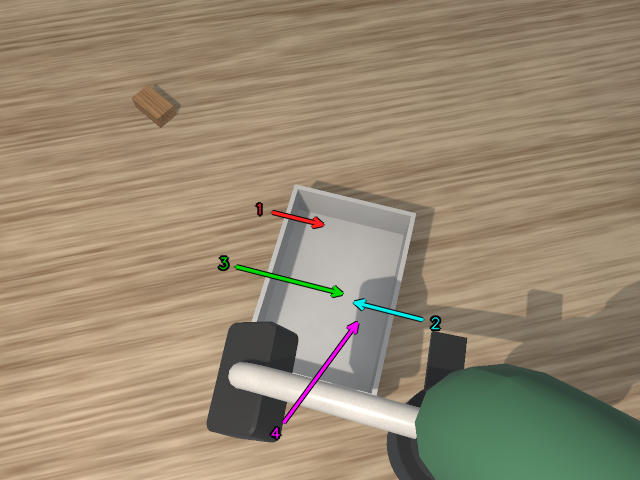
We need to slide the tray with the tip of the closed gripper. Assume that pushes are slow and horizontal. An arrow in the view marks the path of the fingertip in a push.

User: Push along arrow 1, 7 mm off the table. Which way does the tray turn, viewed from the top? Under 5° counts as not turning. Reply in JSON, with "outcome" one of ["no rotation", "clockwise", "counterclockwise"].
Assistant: {"outcome": "clockwise"}
